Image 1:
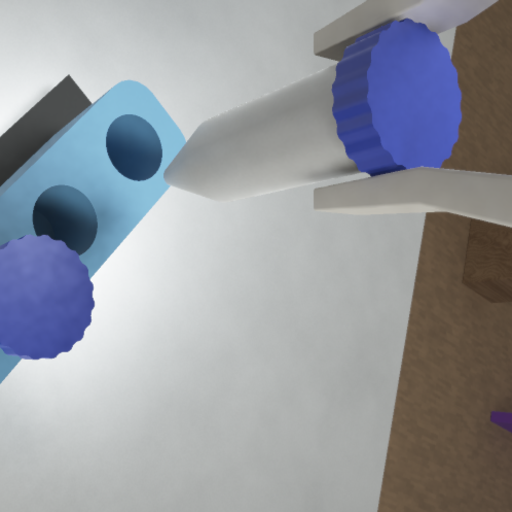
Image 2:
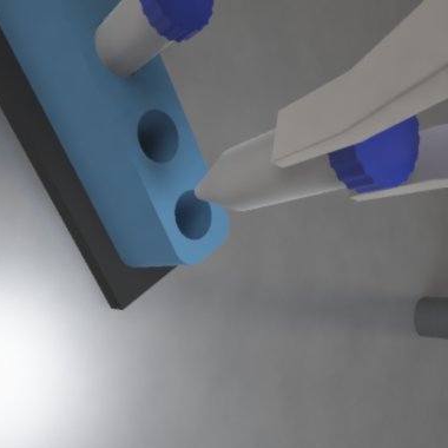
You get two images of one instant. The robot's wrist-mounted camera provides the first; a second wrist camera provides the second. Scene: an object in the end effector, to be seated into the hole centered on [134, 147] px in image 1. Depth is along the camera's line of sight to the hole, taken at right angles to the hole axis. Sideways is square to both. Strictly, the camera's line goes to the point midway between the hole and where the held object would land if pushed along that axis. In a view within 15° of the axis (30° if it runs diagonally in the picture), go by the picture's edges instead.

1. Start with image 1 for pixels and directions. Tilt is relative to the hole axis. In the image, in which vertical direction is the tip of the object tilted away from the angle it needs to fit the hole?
Up

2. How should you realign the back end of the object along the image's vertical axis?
Tilt it up

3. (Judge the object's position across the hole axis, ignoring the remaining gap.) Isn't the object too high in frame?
No

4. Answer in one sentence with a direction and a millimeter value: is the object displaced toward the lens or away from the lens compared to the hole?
It is displaced 8.8 mm toward the lens.

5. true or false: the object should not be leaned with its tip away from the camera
true

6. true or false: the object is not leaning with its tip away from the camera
false

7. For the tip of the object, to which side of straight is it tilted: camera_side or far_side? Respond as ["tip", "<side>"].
["tip", "far_side"]
